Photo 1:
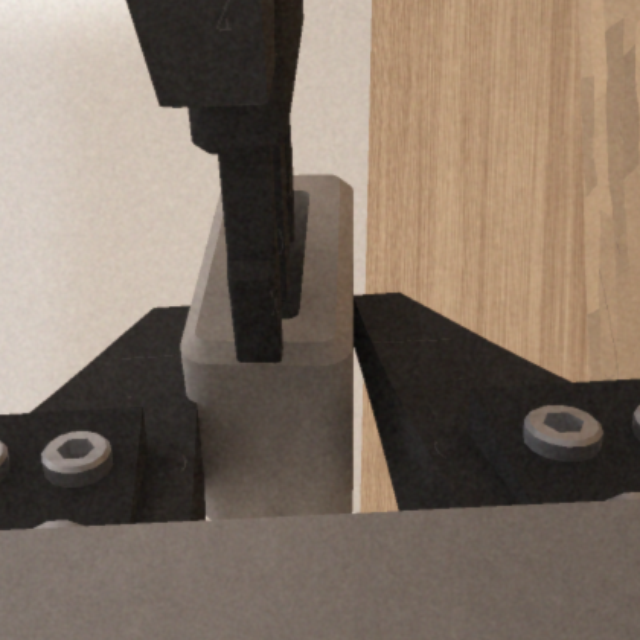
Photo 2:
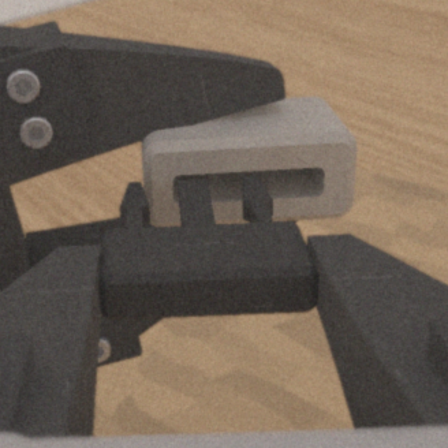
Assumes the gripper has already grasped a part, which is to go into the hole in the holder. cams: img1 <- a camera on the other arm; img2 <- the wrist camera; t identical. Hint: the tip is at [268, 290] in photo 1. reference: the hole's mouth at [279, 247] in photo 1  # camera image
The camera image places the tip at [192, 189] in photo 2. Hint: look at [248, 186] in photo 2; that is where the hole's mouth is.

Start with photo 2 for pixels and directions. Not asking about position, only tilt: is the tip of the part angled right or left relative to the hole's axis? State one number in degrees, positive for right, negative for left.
1.0
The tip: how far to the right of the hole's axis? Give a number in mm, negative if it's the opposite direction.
-9
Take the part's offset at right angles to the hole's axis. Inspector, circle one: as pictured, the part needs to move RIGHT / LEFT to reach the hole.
Right
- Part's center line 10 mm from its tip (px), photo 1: [262, 200]
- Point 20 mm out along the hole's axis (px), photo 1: [270, 68]
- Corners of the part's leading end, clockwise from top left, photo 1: [258, 231], [295, 230], [281, 363], [236, 362]
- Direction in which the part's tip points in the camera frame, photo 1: [0.11, 0.82, 0.56]
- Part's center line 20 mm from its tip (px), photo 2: [199, 239]
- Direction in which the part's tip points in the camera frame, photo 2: [0.03, -0.43, 0.90]
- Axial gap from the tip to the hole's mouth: 1 mm
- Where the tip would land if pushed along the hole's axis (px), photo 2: [192, 187]
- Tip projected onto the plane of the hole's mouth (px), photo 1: [269, 298]
